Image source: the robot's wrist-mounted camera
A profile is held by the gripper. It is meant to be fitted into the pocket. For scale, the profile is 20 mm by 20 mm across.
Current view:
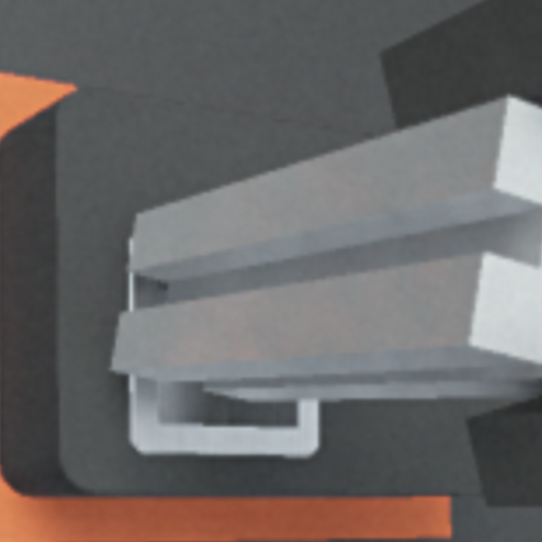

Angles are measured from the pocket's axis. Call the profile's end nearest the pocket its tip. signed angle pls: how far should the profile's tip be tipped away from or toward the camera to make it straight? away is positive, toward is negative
-5°
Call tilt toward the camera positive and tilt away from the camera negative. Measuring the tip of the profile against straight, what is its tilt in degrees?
-5°
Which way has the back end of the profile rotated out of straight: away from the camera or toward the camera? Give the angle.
Toward the camera, 5°
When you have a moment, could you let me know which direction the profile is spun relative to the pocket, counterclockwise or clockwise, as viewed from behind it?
Clockwise
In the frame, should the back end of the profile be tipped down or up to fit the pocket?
up
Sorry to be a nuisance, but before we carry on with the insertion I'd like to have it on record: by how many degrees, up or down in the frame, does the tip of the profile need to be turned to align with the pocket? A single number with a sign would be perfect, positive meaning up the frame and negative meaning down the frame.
-3°
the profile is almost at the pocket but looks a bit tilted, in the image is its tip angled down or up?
its tip is angled up.
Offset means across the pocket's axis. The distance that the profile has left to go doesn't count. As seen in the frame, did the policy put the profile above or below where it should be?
Above
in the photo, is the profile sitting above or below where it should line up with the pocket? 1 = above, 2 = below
1
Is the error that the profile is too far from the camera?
No
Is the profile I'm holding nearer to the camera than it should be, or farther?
It's nearer than it should be.
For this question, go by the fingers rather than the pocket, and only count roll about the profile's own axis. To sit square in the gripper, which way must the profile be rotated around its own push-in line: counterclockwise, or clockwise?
It must be rotated counterclockwise, by 25 degrees.
